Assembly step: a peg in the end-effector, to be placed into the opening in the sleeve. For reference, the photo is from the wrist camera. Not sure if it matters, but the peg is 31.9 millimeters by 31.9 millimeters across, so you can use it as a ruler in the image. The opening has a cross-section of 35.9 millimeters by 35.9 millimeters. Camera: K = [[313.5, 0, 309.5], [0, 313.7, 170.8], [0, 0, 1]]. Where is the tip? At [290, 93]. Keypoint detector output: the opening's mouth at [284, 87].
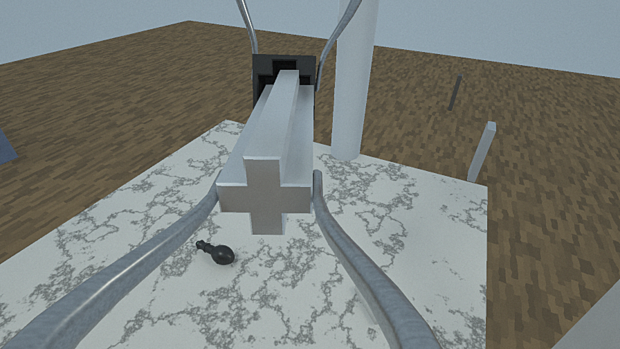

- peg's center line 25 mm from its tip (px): [287, 105]
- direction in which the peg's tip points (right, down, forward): [0.01, -0.50, 0.87]
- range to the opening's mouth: 22.6 cm

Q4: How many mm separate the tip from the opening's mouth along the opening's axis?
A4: Hard to tell from nearly end-on: probably 0 to 9 mm. A look from the side would help.
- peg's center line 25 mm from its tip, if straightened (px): [288, 93]

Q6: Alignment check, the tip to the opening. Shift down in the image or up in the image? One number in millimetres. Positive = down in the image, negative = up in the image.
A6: -4

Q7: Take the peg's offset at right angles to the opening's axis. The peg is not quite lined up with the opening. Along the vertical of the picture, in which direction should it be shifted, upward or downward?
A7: Upward

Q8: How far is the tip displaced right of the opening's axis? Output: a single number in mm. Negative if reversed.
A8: 5

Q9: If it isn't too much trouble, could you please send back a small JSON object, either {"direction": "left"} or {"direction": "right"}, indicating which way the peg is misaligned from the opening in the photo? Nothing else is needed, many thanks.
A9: {"direction": "right"}

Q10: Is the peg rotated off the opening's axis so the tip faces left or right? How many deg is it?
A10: 1 deg right

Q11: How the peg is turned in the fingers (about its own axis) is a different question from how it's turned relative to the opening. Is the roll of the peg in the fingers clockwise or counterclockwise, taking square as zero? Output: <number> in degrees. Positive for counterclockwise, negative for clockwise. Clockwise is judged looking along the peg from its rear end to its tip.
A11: 0

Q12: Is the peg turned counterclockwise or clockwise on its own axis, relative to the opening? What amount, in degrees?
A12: 1 deg counterclockwise

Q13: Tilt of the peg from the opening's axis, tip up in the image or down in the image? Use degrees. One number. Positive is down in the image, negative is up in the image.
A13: -16

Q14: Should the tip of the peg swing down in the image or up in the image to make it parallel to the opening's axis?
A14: down
